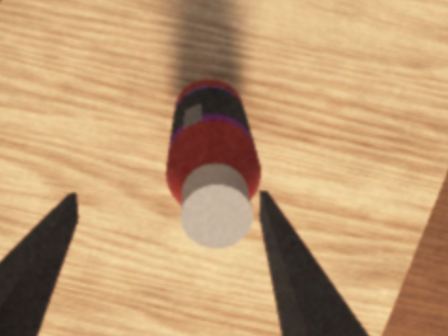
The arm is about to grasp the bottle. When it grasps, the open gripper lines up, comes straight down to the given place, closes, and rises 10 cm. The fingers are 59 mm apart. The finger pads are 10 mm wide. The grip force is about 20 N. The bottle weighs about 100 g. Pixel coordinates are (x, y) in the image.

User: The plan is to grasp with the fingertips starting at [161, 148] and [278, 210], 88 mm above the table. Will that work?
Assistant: Yes
